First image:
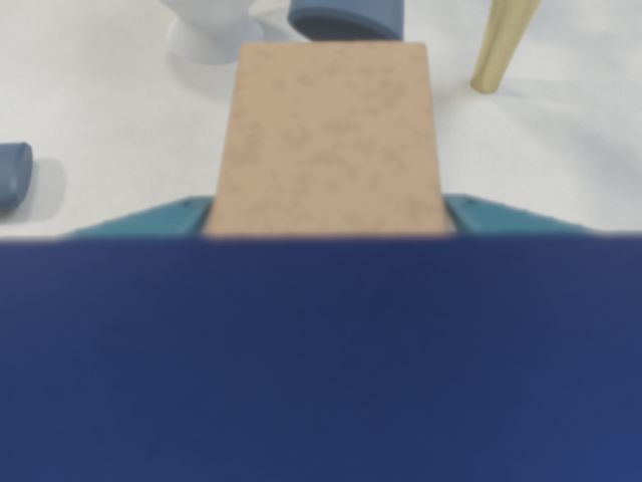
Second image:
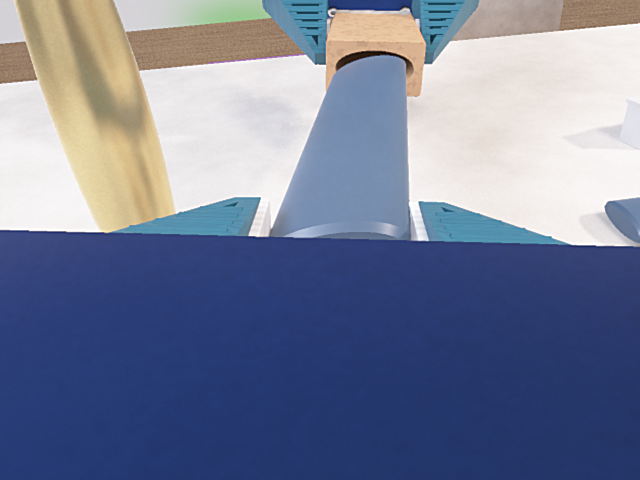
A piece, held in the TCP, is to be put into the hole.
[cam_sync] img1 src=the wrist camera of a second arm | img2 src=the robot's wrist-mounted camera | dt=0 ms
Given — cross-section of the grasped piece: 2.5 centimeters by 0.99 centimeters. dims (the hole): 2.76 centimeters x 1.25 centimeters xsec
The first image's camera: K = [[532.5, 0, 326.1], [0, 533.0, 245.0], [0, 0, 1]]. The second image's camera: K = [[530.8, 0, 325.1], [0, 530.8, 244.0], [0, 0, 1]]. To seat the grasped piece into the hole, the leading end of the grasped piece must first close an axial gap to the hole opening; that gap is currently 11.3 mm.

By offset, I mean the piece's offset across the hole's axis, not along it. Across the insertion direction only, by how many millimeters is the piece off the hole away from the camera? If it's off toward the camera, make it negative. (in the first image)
-1.7 mm
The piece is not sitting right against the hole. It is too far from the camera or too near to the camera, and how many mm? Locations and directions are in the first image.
Too near to the camera, by 1.7 mm.
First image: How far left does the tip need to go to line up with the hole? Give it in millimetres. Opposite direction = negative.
2.2
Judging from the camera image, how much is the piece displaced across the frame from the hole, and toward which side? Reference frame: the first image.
2.2 mm toward the right
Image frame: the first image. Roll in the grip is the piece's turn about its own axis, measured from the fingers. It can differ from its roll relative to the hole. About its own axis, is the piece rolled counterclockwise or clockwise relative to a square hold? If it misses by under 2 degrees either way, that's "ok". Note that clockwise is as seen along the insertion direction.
Counterclockwise
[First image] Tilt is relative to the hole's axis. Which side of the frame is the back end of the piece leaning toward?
Right
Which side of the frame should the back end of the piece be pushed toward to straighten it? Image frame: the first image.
Left
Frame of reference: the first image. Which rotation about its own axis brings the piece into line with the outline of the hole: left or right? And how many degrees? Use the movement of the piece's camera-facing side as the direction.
15 degrees left
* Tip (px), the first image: (345, 37)
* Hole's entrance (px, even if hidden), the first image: (333, 81)
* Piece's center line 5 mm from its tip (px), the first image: (347, 21)
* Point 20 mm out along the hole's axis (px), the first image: (335, 17)
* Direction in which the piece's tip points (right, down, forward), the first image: [-0.09, 0.85, -0.52]
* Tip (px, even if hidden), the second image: (368, 72)
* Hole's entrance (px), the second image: (374, 68)
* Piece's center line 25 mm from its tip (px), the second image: (363, 94)
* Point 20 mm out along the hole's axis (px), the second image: (375, 84)
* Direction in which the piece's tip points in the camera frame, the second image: [0.12, -0.53, 0.84]
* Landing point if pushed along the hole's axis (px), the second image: (368, 63)
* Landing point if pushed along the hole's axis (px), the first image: (345, 75)
